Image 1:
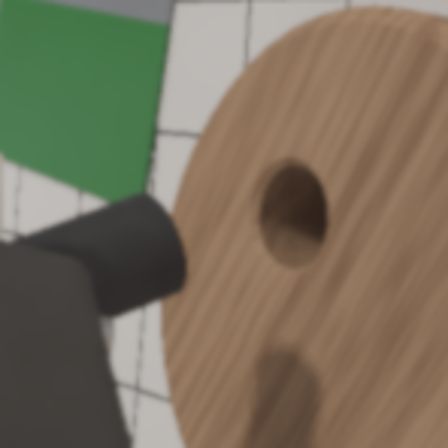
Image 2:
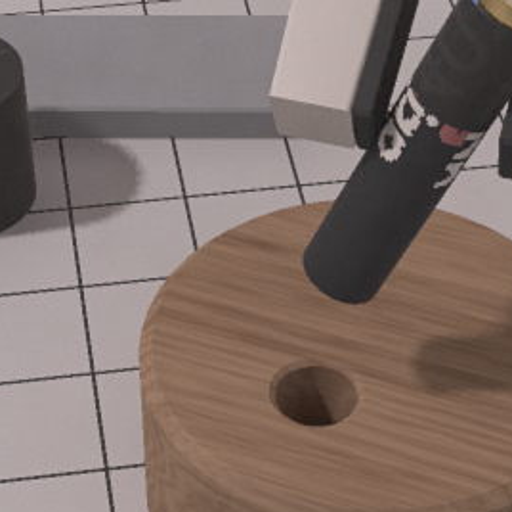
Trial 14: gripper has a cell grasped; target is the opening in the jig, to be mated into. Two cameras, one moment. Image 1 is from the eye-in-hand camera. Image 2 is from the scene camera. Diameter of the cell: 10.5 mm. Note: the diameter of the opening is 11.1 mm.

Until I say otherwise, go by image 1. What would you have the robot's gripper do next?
Tilt the cell's back end 20 deg toward the top of the picture and 10 deg toward the viewer, pivoting on its tip. Move the cell 3 mm toward the top of the picture and 2 mm away from the viewer. Then guide it straight in.
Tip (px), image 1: (160, 242)
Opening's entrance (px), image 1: (287, 216)
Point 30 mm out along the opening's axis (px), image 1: (47, 209)
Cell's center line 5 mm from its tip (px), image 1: (116, 259)
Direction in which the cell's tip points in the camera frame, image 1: [0.88, -0.35, 0.32]
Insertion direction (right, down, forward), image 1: [0.86, -0.02, 0.51]
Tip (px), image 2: (339, 273)
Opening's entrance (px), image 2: (316, 392)
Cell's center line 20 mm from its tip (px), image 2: (412, 161)
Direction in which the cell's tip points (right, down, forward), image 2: [-0.37, 0.56, 0.74]
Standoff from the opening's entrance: 18 mm
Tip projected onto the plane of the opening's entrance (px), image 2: (332, 376)
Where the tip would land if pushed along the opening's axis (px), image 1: (301, 244)
